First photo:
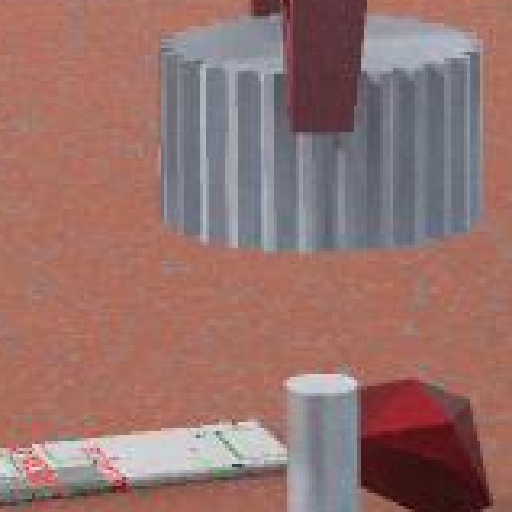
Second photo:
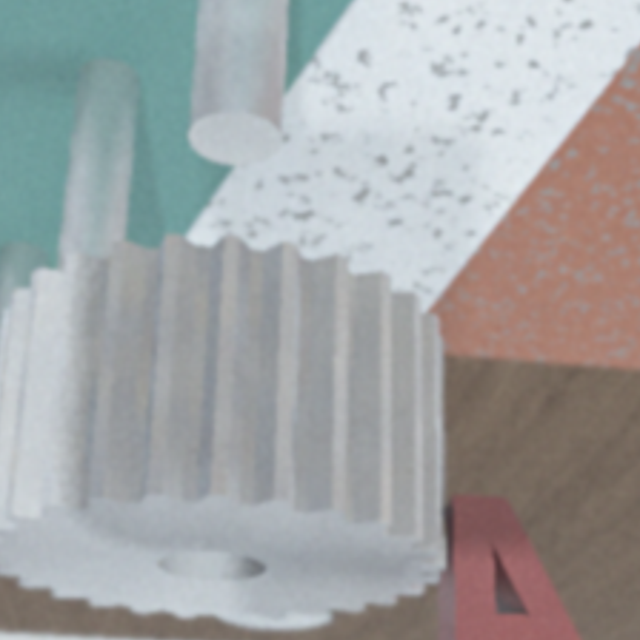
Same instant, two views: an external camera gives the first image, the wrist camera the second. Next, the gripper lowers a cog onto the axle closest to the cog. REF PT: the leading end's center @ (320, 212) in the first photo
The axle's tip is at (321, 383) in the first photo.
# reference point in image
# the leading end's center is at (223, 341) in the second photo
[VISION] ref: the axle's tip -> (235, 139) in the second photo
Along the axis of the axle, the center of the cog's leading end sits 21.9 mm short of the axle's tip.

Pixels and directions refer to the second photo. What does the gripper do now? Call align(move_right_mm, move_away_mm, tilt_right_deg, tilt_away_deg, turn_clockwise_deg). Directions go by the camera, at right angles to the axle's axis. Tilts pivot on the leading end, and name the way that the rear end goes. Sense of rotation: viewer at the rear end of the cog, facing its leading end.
align(0.0, 0.0, 0, 0, 0)
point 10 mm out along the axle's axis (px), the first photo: (320, 306)
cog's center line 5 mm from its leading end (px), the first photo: (320, 173)
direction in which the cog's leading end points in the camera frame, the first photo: [0.01, 0.97, 0.23]
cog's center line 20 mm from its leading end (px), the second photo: (212, 552)
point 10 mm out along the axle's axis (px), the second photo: (230, 228)
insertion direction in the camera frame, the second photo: [0.04, -0.93, 0.38]
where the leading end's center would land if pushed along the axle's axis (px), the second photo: (235, 139)
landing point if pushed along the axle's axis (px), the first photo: (321, 383)
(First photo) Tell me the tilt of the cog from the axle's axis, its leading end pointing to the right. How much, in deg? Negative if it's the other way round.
-0.2
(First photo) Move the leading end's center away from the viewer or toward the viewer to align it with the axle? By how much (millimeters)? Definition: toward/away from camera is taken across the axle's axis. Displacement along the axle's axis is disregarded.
0.0 mm
